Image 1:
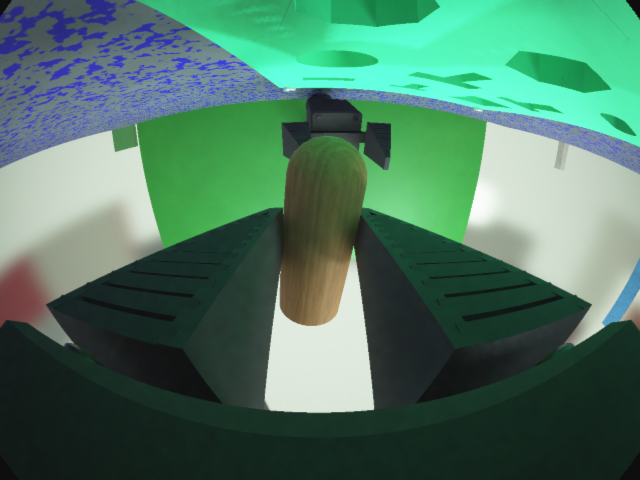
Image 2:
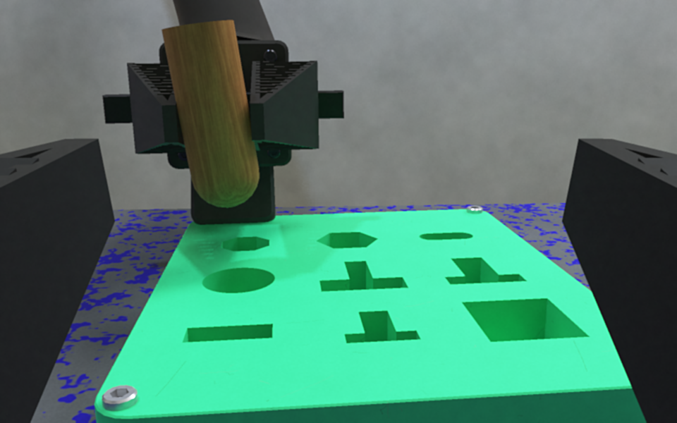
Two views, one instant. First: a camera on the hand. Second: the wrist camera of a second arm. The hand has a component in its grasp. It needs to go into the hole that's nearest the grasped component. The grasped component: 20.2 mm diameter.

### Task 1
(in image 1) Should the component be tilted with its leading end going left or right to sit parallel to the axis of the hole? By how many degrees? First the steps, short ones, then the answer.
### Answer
Leading end at (332, 137)
50 mm back along its center line: (310, 296)
If it were straight, that would be at (328, 297)
The difference has a component of 18.4 px left
At about 3.03 px/mm, that's 18.4 / 3.03 = 6.1 mm
Its tail end leans asin(6.1 / 50) = 7° that way, so its leading end points right
So: left, 7°
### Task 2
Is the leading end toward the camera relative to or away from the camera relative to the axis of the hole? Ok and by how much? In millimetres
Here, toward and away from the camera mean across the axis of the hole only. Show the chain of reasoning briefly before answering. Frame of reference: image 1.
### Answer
Image 1: leading end at (332, 137), hole at (337, 60)
Image 2: leading end at (231, 205), hole at (238, 279)
Let g be the gap along the axis, d the offset away from image 1's camera, and s the offset to the right in image 1
s ≈ -1.0 mm
In image 1 it looks 18.4 mm out along the axis: 0.97 g + 0.22 d = 18.4
In image 2 it looks 22.6 mm out along the axis: 0.94 g - 0.35 d = 22.6
Solving: g = 20.9 mm, d = -8.5 mm
So: toward, 8.5 mm
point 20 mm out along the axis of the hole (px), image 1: (336, 131)
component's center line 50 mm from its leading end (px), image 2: (200, 36)
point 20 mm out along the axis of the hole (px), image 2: (235, 215)
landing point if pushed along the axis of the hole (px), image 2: (235, 270)
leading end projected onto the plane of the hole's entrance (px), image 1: (332, 52)
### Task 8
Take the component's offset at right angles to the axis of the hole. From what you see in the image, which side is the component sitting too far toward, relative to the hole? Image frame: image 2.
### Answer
The left
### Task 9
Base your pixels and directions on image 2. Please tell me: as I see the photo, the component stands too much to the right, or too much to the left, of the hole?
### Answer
Too much to the left
